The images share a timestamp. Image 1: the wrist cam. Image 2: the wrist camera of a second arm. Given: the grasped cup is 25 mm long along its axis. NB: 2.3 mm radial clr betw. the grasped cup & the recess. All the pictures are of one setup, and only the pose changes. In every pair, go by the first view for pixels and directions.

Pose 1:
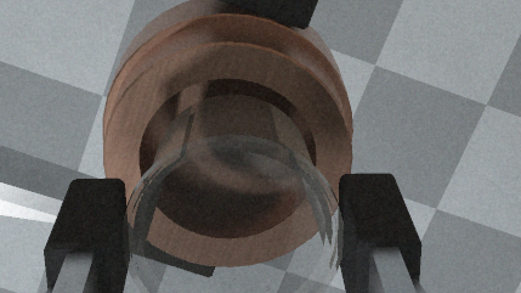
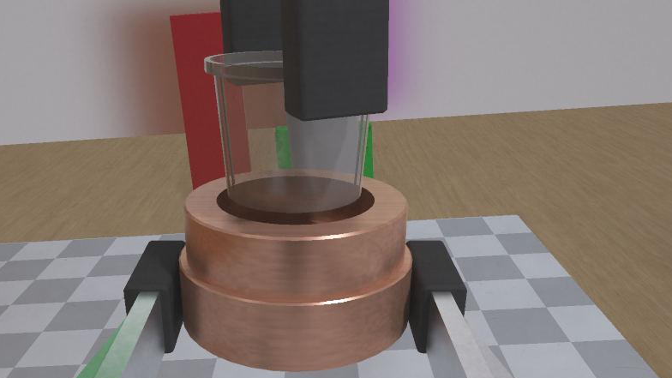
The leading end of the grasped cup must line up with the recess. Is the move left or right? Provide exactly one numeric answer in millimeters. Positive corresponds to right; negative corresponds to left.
-0.8

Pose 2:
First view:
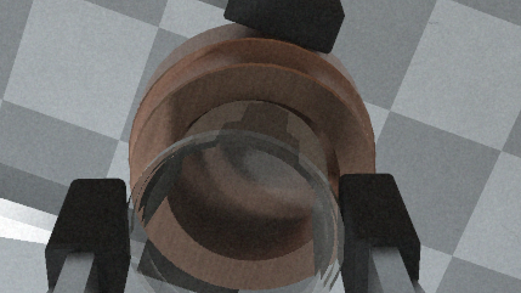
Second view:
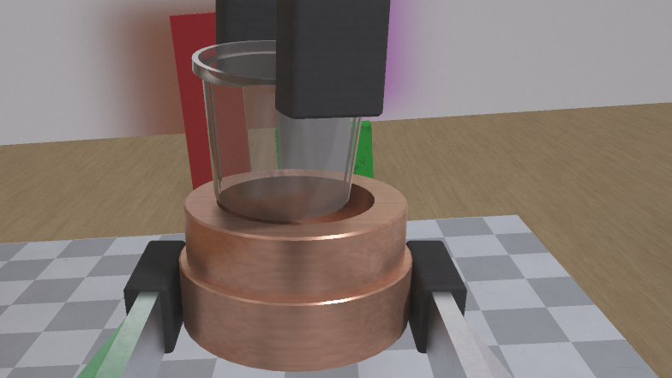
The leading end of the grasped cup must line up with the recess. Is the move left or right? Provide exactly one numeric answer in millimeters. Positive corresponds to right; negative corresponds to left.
0.1

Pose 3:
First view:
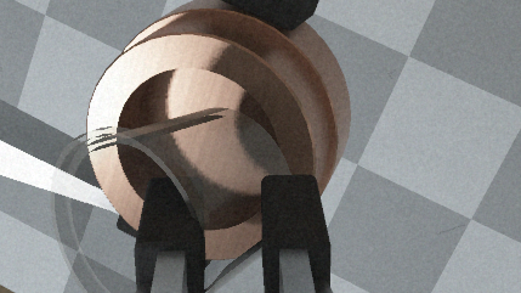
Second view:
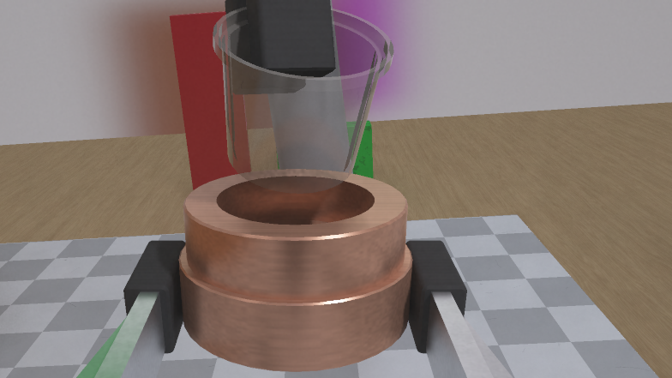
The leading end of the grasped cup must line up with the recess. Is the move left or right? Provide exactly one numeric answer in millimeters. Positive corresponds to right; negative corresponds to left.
-8.4

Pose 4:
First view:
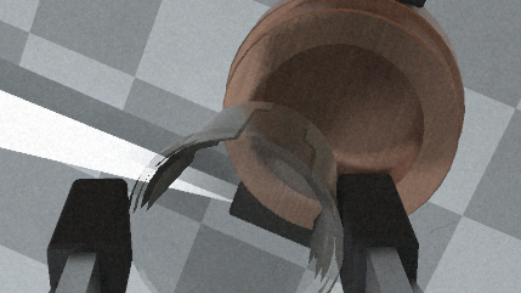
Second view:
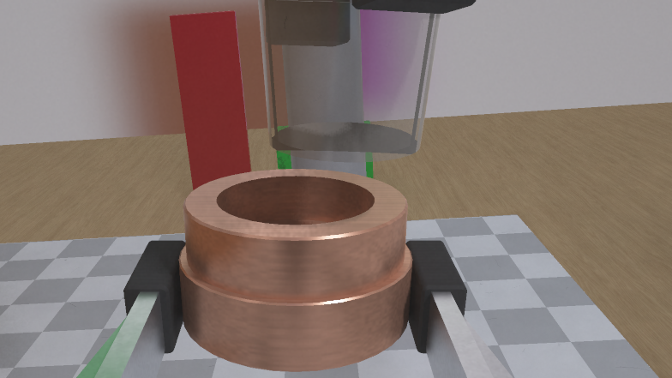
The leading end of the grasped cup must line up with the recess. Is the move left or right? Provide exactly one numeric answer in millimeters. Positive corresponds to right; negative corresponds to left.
10.2
